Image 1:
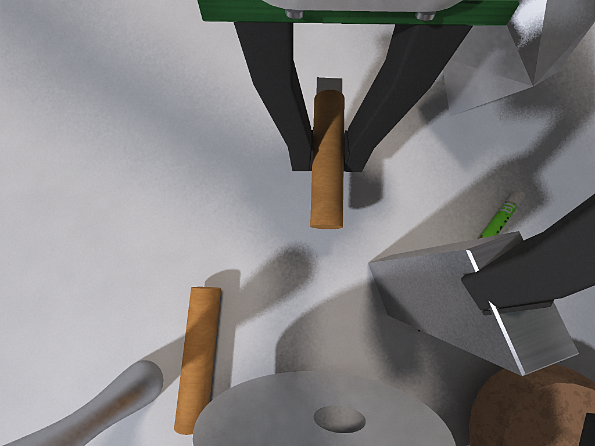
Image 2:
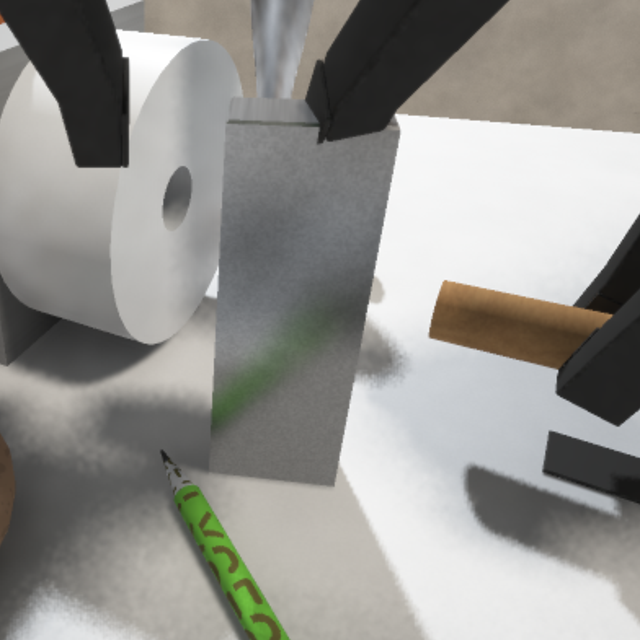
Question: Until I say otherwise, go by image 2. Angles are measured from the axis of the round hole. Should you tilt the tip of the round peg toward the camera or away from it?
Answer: toward
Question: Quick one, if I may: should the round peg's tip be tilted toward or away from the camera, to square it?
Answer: Toward
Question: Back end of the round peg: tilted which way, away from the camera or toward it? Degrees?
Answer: Toward the camera, 2°
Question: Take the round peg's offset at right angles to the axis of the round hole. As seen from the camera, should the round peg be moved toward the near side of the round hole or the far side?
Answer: near
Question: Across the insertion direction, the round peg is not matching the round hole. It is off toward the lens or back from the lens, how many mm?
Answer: Back from the lens, 10.4 mm.
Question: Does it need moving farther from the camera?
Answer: No.
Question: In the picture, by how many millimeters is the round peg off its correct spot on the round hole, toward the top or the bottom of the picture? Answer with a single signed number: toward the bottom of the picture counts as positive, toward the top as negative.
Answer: +14.2 mm
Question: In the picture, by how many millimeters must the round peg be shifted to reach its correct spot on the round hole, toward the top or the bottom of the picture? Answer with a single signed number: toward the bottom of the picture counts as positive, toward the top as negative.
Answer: -14.2 mm
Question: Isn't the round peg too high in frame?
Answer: No
